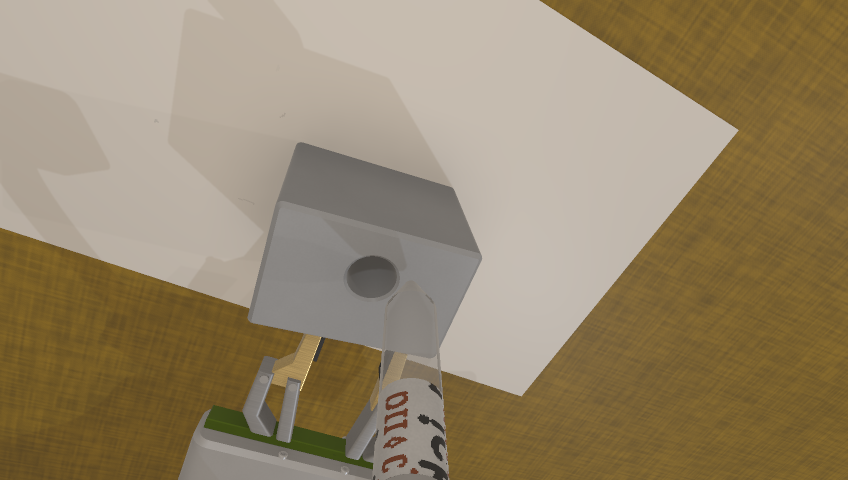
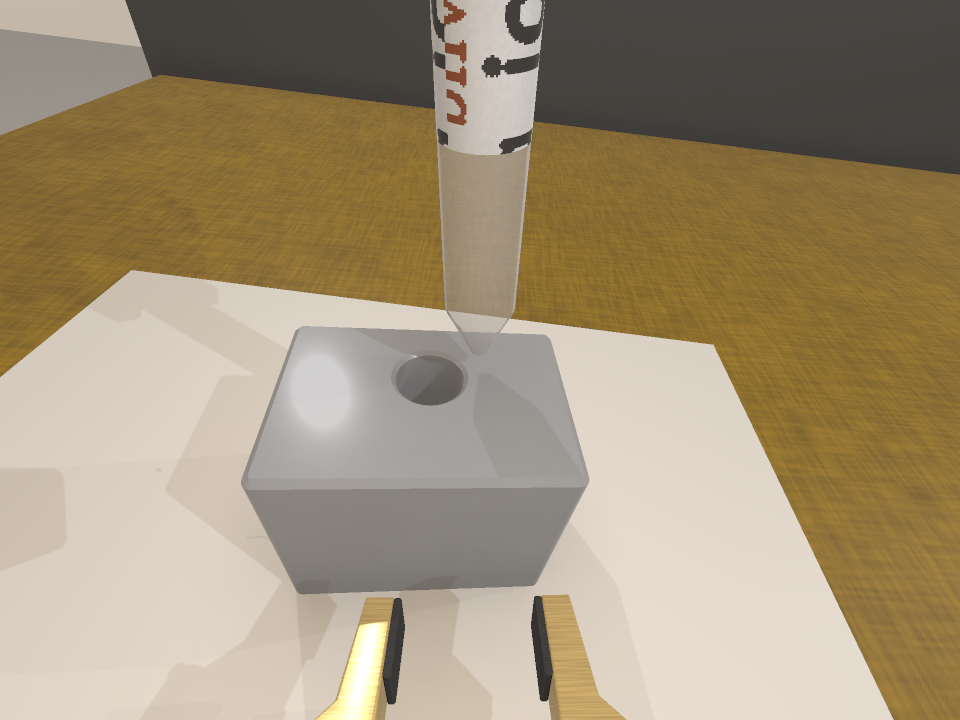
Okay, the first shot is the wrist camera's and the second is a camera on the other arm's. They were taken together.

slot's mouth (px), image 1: (371, 279)
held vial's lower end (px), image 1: (410, 285)
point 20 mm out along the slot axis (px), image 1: (373, 308)
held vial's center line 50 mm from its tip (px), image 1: (410, 373)
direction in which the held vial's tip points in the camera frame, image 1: [-0.02, -0.49, 0.87]
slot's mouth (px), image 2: (430, 376)
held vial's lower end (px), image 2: (478, 349)
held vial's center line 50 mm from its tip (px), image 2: (482, 192)
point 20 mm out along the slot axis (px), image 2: (432, 326)
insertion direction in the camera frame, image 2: [-0.10, 0.72, 0.69]
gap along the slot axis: 6.6 mm
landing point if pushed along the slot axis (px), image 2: (476, 364)
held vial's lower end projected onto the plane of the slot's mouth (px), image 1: (409, 276)
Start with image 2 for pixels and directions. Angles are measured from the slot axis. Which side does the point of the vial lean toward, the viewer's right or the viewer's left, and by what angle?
The viewer's right, 5°
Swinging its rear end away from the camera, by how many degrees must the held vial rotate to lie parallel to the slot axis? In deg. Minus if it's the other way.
+2
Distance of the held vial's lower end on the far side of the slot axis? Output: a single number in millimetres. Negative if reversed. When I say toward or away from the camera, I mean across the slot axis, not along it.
+6.9
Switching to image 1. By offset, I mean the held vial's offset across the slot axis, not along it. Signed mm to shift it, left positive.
15.8 mm
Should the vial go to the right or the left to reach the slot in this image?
The left
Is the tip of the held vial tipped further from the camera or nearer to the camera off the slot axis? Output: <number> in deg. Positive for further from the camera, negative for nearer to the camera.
+1
